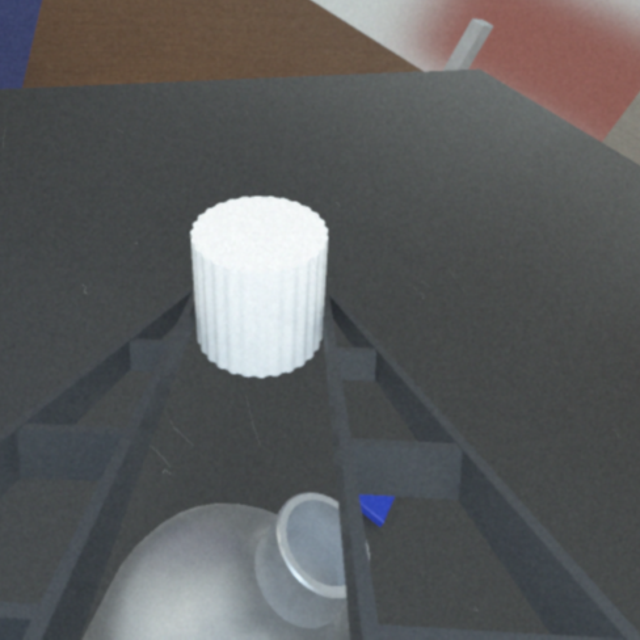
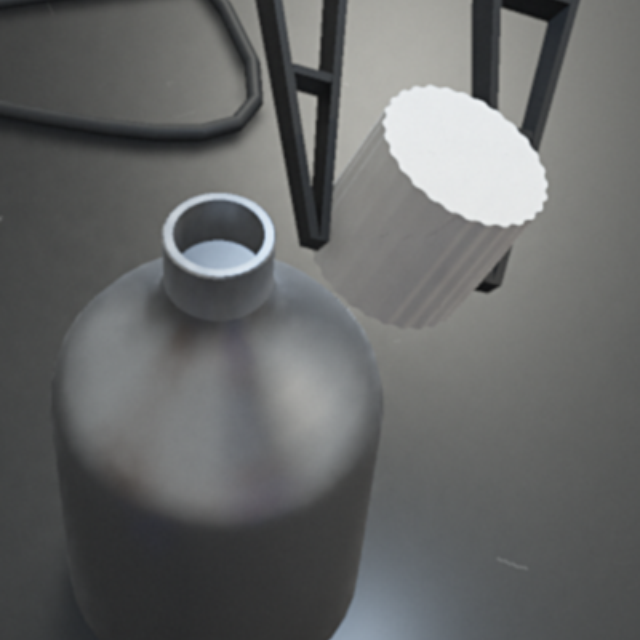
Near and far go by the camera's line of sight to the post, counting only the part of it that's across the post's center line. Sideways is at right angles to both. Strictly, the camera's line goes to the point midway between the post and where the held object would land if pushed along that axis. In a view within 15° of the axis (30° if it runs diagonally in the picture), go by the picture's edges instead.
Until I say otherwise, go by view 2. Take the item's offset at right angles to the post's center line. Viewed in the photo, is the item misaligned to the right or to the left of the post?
Right
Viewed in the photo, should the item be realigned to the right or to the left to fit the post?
Left
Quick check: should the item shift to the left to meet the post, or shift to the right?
It should shift to the left.
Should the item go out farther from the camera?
Yes
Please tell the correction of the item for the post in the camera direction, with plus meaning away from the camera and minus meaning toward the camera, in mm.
+24 mm
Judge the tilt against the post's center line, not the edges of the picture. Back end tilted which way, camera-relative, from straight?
Away from the camera.
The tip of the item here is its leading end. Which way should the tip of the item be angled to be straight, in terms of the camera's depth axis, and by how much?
Away from the camera, 2°
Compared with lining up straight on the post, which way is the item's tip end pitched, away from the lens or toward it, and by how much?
Toward the lens, 2°
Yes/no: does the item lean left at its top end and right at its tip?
no
